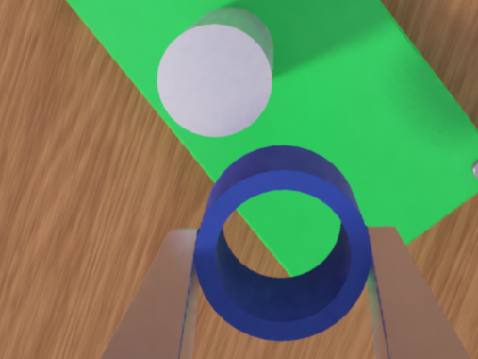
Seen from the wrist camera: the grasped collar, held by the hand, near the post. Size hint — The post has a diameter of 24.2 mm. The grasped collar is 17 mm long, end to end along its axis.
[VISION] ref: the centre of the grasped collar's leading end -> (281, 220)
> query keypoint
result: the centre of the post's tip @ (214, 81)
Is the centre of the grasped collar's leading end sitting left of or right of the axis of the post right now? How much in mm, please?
right, 18.7 mm
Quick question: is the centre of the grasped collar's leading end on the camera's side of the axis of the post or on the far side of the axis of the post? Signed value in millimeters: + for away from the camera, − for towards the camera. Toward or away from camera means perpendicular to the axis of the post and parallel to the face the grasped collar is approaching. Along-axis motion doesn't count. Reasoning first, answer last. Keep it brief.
Leading end at (281, 220), post at (214, 81)
Gap along the axis ≈ 1.8 mm
Pushed straight on, it lands at (281, 216)
Its miss has a component of 124.1 px away from the camera
Scale that way ≈ 4.56 px/mm
Offset = 124.1 / 4.56 = 27.2 mm
Final answer: 27.2
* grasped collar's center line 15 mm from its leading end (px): (283, 251)
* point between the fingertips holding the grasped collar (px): (282, 239)
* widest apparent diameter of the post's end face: 115 px
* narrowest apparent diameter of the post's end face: 112 px
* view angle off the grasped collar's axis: 22°
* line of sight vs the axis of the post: 13°
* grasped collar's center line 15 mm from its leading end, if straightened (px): (282, 253)
